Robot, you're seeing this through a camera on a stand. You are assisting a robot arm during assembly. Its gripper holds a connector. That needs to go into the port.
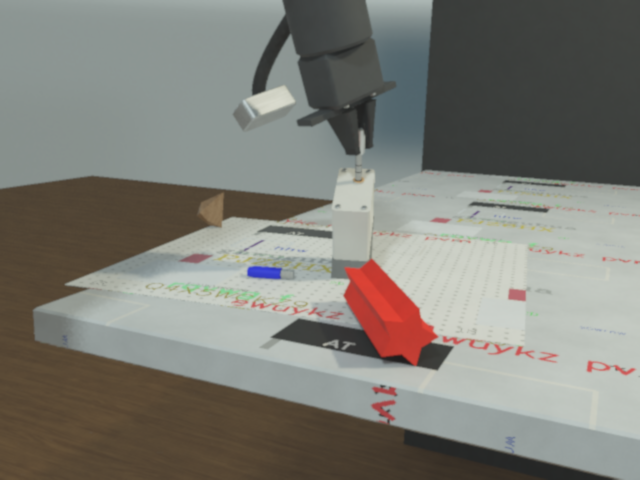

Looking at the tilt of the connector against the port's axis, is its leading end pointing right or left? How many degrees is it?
0 degrees
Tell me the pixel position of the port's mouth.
(358,179)
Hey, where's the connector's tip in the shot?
(358,179)
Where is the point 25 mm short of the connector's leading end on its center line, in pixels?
(358,156)
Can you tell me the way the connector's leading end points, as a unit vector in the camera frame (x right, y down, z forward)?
[0.02, 0.79, 0.61]
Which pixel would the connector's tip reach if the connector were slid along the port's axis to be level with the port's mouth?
(358,179)
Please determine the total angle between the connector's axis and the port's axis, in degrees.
0
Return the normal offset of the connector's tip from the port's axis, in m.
0.000
